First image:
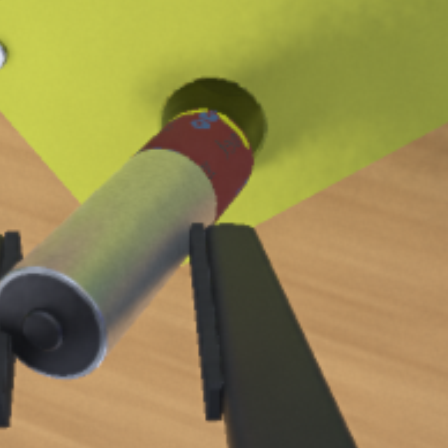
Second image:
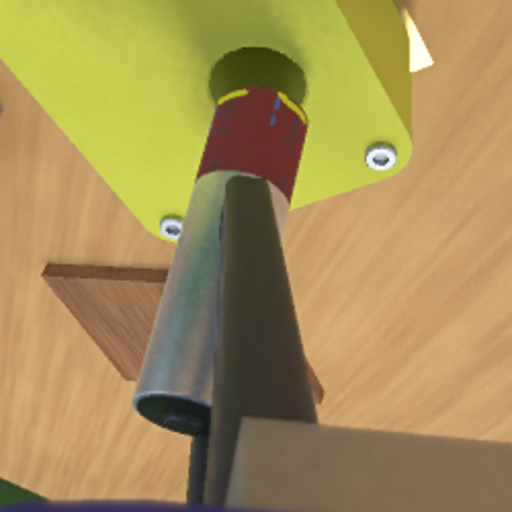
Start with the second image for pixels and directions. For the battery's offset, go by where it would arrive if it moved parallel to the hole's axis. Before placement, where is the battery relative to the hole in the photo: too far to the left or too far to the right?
It's too far to the right.
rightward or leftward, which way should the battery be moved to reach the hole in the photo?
leftward
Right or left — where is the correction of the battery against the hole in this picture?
Left
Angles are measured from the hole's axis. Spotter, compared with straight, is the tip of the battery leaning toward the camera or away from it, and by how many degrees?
Toward the camera, 12.6°
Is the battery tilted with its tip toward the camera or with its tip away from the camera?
It's tilted 12.6° with its tip toward the camera.
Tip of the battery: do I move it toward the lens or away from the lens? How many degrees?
Away from the lens, 12.6°
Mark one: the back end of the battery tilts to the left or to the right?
left
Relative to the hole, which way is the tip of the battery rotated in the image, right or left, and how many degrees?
Right, 5.5 degrees
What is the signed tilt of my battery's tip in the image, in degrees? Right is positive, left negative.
5.5°
